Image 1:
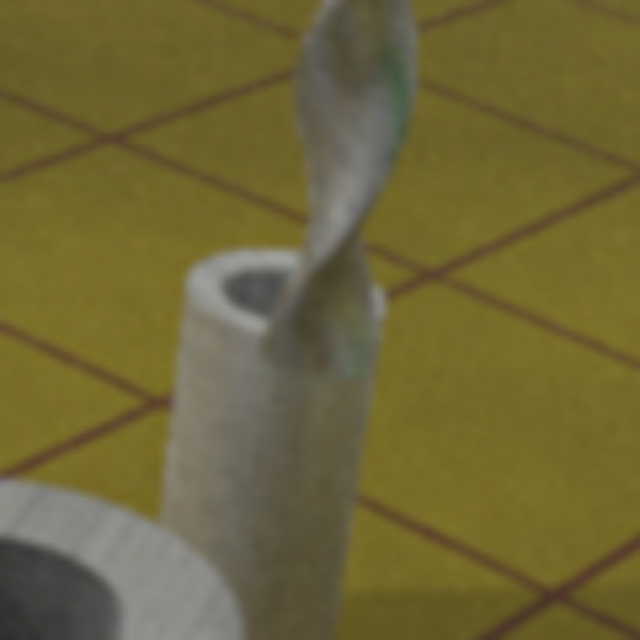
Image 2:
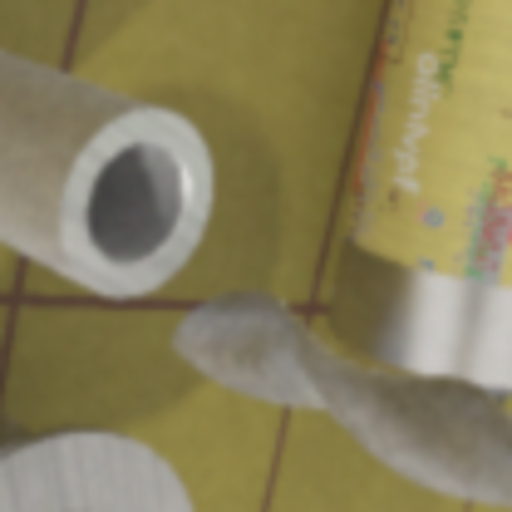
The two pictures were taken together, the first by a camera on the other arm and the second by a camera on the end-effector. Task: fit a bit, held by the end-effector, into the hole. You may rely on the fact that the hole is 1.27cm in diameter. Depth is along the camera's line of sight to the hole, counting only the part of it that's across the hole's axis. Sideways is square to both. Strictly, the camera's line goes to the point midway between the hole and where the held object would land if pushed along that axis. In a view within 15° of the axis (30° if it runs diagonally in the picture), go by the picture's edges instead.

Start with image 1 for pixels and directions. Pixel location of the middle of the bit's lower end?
(316, 363)

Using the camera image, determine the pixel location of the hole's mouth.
(286, 292)

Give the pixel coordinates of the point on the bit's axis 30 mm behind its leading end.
(357, 63)

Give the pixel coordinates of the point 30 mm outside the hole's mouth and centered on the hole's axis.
(322, 7)

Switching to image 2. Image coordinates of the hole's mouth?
(139, 204)

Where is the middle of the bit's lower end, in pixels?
(210, 320)

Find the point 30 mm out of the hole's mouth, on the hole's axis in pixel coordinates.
(347, 294)

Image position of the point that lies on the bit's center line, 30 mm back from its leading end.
(415, 418)

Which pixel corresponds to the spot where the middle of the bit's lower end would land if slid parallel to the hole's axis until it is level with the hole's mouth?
(203, 317)

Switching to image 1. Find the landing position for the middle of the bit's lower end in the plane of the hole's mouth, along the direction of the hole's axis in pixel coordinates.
(315, 374)

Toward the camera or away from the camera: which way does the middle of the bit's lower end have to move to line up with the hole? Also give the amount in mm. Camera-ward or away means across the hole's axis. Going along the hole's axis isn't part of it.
away, 17 mm

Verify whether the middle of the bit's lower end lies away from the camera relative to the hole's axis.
no

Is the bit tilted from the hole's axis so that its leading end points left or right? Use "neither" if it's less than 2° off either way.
neither
